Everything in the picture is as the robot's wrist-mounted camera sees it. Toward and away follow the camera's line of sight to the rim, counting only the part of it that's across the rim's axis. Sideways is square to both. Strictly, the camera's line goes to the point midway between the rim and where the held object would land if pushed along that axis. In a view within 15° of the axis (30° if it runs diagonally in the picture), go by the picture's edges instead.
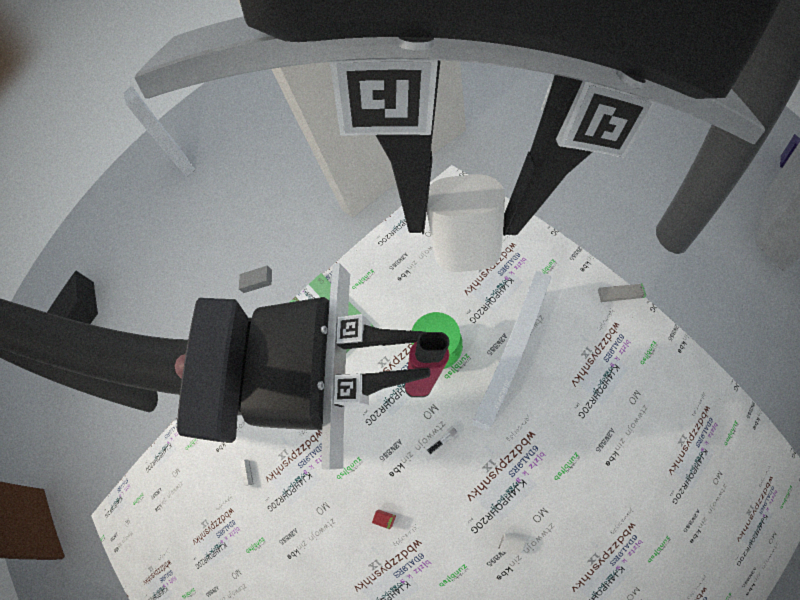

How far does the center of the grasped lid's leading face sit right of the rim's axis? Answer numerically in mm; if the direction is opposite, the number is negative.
1.7
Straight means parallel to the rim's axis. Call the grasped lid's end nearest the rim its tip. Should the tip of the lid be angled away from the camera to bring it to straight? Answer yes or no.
yes
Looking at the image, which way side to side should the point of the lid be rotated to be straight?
Left
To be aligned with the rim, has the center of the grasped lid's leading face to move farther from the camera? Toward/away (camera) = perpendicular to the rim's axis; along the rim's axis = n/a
no
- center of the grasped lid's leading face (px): (467, 251)
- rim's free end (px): (433, 341)
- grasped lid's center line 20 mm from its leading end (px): (465, 206)
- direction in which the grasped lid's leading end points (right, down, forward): [0.19, 0.51, 0.84]
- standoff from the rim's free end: 71.9 mm
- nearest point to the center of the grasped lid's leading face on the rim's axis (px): (456, 270)
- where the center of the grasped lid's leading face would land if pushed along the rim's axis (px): (441, 328)
